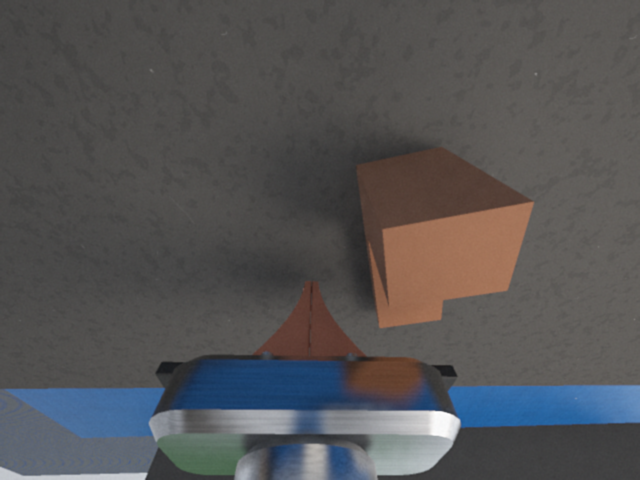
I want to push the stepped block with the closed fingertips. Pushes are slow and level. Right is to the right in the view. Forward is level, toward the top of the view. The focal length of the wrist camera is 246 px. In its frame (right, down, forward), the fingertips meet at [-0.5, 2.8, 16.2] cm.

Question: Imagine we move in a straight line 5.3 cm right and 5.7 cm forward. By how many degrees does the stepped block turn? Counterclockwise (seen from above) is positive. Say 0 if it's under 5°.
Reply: -17
